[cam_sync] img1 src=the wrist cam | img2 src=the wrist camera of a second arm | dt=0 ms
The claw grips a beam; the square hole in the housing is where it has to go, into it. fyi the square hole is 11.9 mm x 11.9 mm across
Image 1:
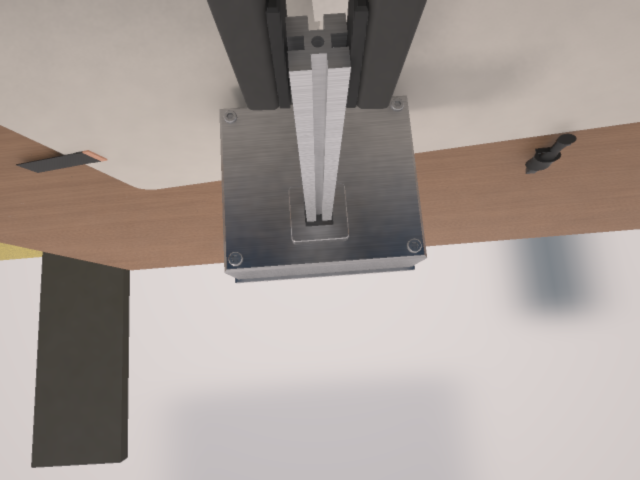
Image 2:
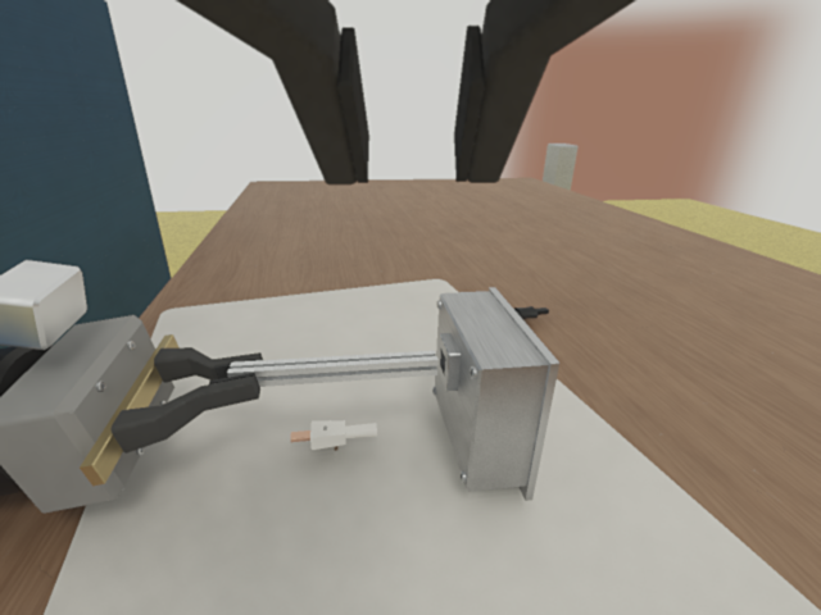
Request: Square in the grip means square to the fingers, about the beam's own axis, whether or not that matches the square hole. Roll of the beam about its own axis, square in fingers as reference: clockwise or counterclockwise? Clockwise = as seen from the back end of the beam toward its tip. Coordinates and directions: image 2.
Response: counterclockwise
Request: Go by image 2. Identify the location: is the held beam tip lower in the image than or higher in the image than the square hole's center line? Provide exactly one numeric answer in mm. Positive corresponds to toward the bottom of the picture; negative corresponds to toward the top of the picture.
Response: 0.2
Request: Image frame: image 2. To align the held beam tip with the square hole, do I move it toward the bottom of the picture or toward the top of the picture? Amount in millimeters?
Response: 0.2 mm up
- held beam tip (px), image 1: (318, 209)
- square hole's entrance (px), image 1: (318, 212)
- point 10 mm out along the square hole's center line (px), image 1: (318, 206)
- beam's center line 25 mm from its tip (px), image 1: (318, 191)
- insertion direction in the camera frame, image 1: [0.01, 0.19, 0.98]
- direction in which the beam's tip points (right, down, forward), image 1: [0.01, 0.19, 0.98]
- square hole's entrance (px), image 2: (442, 361)
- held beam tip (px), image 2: (435, 362)
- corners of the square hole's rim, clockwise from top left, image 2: (441, 347), (445, 358), (444, 376), (439, 365)
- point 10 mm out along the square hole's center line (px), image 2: (425, 362)
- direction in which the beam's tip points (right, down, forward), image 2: [0.99, -0.04, 0.14]
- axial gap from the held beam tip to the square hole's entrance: 4.0 mm
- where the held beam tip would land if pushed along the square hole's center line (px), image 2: (442, 362)
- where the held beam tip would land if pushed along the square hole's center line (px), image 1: (318, 211)
